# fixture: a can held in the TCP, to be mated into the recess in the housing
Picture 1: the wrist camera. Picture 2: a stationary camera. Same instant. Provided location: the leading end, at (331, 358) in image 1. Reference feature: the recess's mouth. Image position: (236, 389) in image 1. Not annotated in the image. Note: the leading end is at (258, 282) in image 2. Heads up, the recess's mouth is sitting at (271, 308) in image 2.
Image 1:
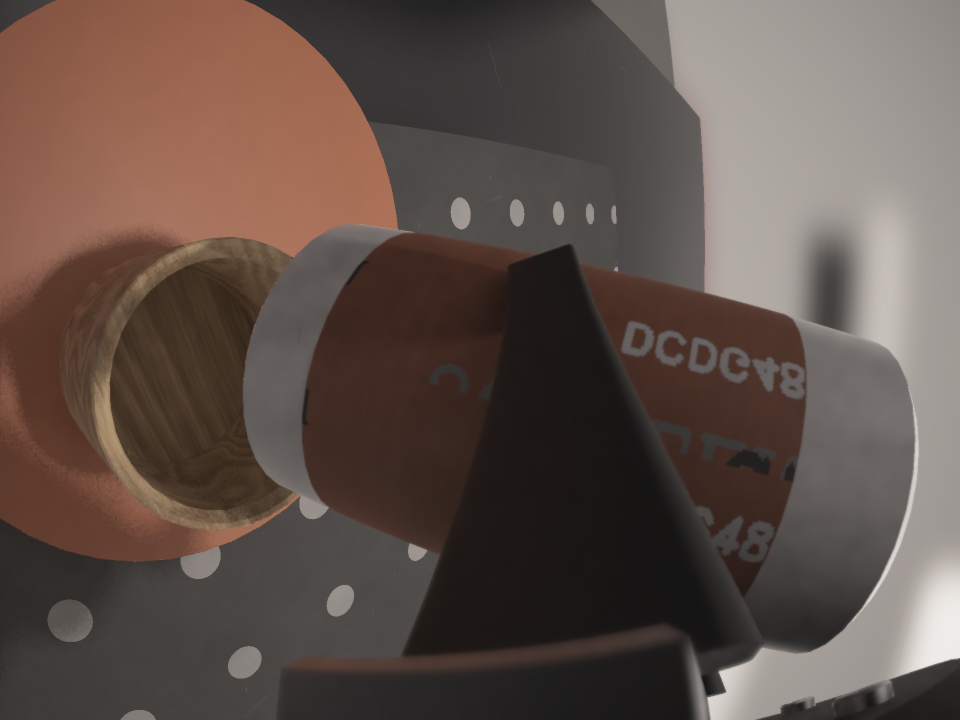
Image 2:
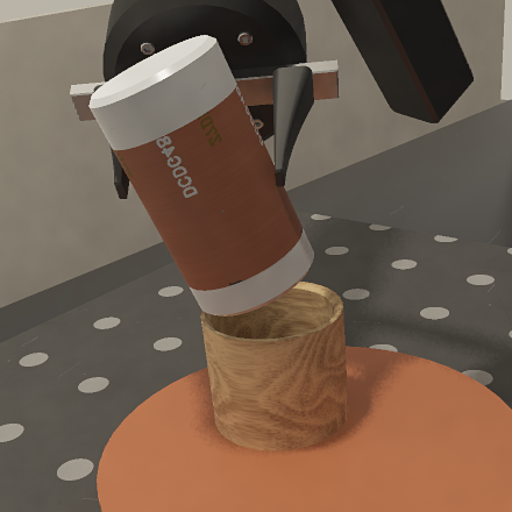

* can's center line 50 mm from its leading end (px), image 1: (632, 445)
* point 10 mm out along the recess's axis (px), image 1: (262, 397)
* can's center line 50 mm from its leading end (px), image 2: (195, 158)
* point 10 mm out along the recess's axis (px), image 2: (269, 284)
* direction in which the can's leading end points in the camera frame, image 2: [0.42, 0.78, 0.47]
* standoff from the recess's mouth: 16 mm
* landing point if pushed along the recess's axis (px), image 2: (262, 322)
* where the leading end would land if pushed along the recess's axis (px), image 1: (281, 349)

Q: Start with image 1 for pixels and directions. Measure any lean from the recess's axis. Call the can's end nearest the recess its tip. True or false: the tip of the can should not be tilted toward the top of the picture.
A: True

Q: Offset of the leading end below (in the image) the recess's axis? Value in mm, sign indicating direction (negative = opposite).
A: -9

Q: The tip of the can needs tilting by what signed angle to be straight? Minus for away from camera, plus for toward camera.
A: -19°

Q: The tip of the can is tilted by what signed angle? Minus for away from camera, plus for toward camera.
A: +19°

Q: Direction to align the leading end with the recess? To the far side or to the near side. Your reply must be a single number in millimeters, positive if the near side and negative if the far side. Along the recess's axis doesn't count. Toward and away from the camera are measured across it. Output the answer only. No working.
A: 8

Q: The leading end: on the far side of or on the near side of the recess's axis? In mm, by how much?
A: far side, 8 mm

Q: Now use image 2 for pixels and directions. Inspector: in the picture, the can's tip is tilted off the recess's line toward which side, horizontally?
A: Right

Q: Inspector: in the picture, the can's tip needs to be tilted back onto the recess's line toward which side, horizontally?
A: Left

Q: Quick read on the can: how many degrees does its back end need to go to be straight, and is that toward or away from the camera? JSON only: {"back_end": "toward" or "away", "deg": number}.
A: {"back_end": "away", "deg": 2}

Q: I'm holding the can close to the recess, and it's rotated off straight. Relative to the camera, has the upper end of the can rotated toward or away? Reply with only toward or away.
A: toward

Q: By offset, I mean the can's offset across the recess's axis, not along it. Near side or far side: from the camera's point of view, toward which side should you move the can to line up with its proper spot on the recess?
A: Far side

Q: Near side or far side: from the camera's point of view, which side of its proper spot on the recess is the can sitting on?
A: Near side
